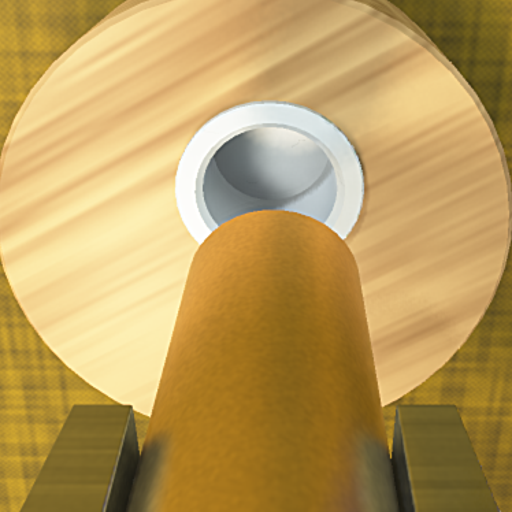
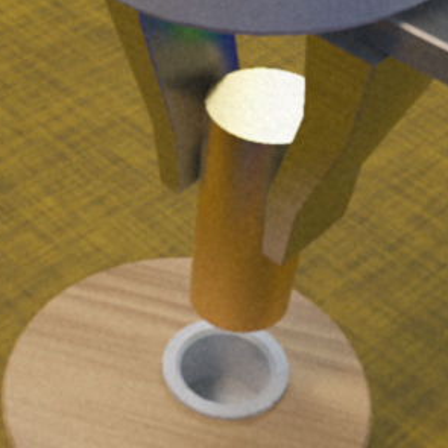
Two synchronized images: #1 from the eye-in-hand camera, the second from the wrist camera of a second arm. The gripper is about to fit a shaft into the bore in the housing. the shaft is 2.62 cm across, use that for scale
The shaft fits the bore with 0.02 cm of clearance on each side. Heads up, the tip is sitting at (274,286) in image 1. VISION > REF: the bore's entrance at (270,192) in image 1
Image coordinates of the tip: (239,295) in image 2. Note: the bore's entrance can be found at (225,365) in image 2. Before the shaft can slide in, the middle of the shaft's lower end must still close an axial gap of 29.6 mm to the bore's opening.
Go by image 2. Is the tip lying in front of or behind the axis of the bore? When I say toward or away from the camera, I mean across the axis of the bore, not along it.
in front
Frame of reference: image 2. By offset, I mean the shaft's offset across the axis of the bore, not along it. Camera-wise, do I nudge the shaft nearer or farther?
farther
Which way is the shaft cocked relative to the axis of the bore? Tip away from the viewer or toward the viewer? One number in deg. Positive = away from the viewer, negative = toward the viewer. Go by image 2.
-1
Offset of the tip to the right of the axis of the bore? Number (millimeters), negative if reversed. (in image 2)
0.6
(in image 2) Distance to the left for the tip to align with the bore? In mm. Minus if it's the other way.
0.6
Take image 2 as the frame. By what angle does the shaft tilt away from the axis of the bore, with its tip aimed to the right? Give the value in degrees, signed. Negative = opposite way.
0
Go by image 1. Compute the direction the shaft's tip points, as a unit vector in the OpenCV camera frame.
[0.00, -0.32, 0.95]
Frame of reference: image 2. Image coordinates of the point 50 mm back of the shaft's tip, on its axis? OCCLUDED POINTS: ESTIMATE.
(264,128)
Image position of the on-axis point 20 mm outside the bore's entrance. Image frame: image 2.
(233,318)
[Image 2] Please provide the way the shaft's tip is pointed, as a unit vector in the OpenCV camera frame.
[-0.04, 0.59, 0.81]
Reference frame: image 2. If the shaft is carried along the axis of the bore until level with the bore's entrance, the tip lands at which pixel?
(227,367)
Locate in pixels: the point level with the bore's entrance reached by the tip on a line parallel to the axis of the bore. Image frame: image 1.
(275,194)
